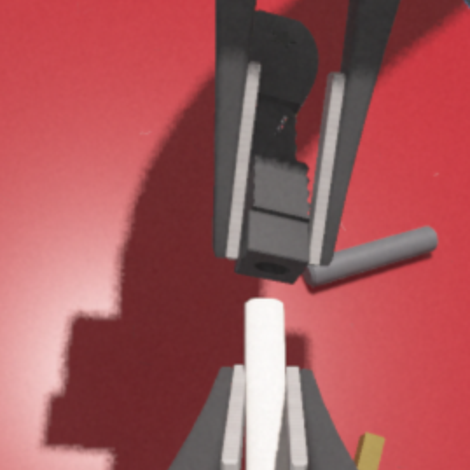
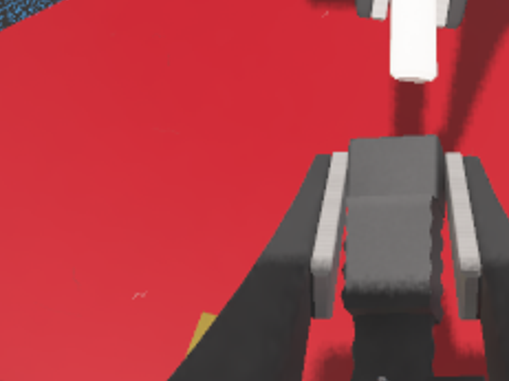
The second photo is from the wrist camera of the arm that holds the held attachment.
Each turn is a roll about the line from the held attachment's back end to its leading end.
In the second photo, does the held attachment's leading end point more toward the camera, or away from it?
Away
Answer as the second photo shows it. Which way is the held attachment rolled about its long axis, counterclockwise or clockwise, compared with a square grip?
Counterclockwise
